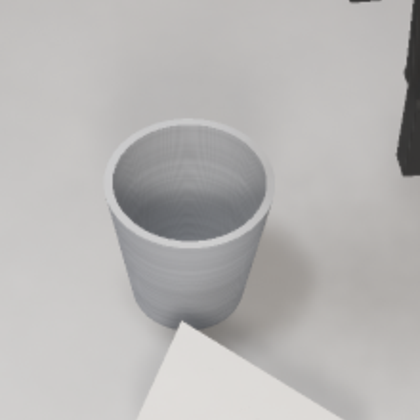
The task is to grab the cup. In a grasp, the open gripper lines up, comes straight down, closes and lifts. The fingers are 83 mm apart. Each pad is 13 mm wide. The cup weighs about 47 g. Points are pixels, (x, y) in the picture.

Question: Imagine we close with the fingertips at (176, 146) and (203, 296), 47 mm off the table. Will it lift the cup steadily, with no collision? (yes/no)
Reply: yes
